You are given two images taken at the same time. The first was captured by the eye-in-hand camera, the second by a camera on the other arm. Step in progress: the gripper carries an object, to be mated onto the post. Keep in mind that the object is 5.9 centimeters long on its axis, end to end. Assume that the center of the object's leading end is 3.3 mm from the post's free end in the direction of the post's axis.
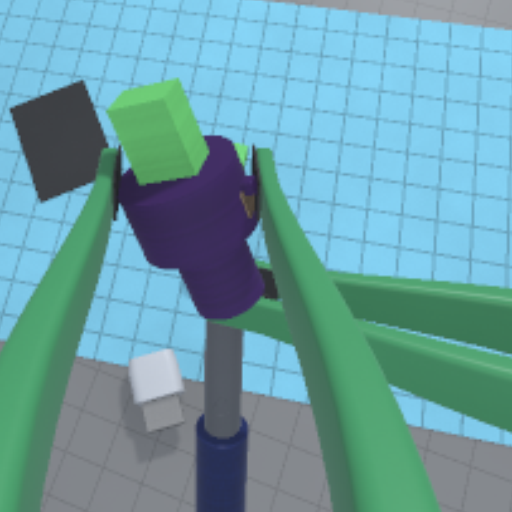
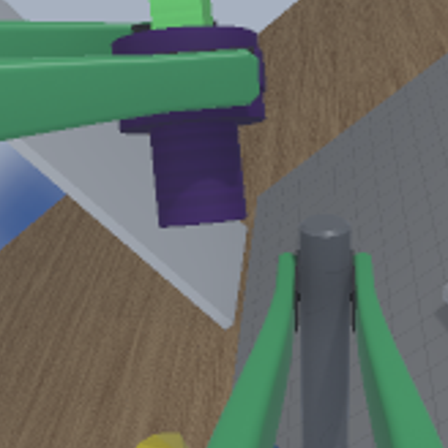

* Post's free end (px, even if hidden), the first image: [226, 247]
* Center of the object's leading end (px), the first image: [230, 296]
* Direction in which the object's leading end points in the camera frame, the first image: [0.36, 0.87, 0.33]
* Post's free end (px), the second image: [325, 222]
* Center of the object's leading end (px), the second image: [203, 223]
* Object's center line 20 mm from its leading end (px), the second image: [193, 128]
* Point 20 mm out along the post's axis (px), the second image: [325, 135]
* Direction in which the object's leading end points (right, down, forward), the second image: [0.10, 1.00, 0.00]
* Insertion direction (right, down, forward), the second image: [0.00, 0.94, 0.35]
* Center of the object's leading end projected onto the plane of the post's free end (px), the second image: [204, 237]
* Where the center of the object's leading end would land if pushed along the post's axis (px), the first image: [229, 306]
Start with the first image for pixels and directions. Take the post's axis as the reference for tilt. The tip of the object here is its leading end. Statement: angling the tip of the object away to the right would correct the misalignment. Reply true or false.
false
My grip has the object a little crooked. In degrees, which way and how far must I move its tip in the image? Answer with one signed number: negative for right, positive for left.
21°
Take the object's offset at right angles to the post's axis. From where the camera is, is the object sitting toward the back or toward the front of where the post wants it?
front
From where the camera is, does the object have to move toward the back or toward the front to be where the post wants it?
back
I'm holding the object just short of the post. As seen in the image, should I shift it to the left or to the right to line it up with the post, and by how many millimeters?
To the left, 1 mm
